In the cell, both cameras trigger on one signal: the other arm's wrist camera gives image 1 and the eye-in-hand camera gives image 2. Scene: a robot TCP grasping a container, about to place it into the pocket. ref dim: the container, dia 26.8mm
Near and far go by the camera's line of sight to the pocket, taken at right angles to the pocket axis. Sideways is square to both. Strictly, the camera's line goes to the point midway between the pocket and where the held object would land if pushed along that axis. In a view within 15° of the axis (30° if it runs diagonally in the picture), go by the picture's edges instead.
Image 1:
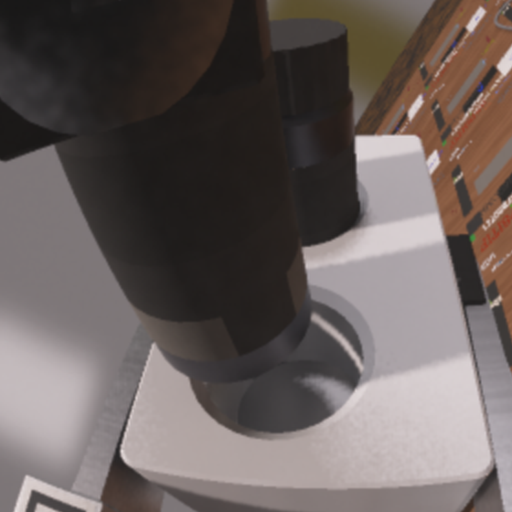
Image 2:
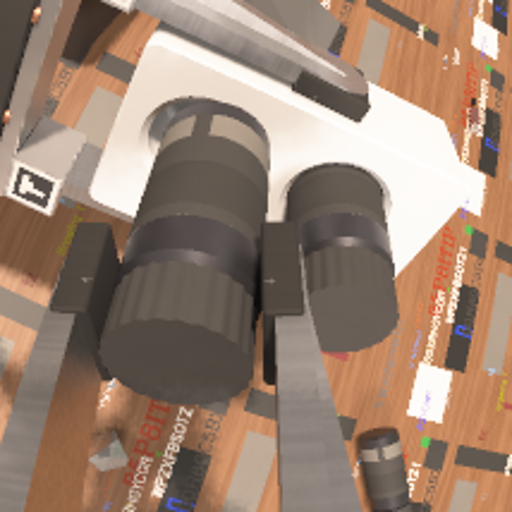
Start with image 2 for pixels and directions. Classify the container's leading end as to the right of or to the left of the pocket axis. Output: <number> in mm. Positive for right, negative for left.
4.4
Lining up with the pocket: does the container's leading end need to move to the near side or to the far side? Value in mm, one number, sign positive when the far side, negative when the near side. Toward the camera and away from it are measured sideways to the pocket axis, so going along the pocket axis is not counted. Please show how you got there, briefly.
Image 2: leading end at (217, 144), pocket at (198, 149)
Image 1: leading end at (233, 319), pocket at (278, 352)
Let g be the gap along the axis, d the offset away from image 2's camera, and s the offset to the right in image 2
s ≈ 4.4 mm
In image 2 it looks -2.4 mm out along the axis: 0.58 g + 0.81 d - 0.02 s = -2.4
In image 1 it looks -5.4 mm across the axis (right is positive): 0.99 d + 0.17 s = -5.4
Solving: g = 4.7 mm, d = -6.2 mm
Final answer: 6.2
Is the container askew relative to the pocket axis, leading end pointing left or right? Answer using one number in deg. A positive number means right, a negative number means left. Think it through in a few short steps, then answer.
Leading end at (217, 144)
50 mm back along its center line: (187, 299)
If it were straight, that would be at (185, 299)
The difference has a component of 1.5 px right
At about 5.58 px/mm, that's 1.5 / 5.58 = 0.3 mm
Its tail end leans asin(0.3 / 50) = 0° that way
Final answer: 0
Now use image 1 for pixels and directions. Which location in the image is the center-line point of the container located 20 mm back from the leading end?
(198, 226)
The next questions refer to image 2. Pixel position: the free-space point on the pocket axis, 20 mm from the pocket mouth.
(185, 197)
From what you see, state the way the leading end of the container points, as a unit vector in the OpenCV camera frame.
[0.03, -0.55, 0.83]
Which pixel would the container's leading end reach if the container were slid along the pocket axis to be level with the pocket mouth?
(219, 134)
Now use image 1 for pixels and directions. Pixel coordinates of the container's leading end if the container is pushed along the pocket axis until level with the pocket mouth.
(241, 336)
